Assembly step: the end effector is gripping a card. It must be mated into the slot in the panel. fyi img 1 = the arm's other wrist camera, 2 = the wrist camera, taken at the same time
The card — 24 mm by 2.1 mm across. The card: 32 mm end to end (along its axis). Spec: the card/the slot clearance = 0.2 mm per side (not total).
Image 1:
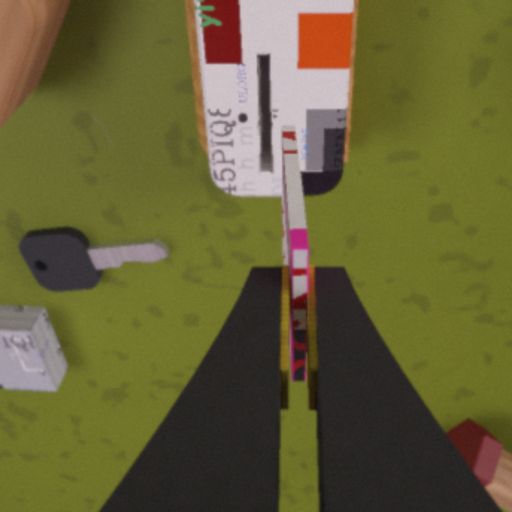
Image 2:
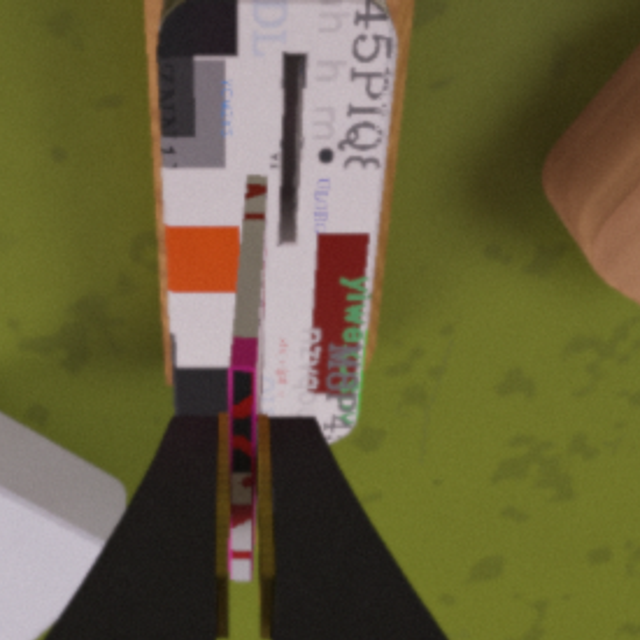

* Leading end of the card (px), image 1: (288, 192)
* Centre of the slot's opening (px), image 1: (264, 117)
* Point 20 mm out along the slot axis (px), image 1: (261, 169)
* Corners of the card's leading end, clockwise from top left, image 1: (281, 124), (294, 124), (294, 250), (282, 251)
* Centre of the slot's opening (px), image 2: (291, 155)
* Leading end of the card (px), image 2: (255, 282)
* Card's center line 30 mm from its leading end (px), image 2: (242, 469)
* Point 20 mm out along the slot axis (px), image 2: (297, 235)
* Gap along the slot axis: 28.5 mm
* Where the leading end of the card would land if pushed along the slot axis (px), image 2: (252, 160)
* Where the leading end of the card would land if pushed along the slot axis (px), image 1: (289, 113)
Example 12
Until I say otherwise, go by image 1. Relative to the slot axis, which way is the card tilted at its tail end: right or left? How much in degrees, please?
Right, 3°
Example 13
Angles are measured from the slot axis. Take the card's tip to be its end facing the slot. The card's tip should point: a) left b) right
b
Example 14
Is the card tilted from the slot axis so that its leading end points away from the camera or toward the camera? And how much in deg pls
0°
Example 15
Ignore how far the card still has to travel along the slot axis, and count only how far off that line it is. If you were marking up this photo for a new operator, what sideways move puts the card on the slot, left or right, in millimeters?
Left, 4.7 mm
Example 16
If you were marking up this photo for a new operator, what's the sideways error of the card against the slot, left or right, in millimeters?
Right, 4.7 mm
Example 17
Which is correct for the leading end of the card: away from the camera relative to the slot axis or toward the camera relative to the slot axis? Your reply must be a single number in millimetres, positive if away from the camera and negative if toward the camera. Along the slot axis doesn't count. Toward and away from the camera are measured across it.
-1.0
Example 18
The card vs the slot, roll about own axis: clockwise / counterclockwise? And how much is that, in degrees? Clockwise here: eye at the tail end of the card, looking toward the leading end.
0°
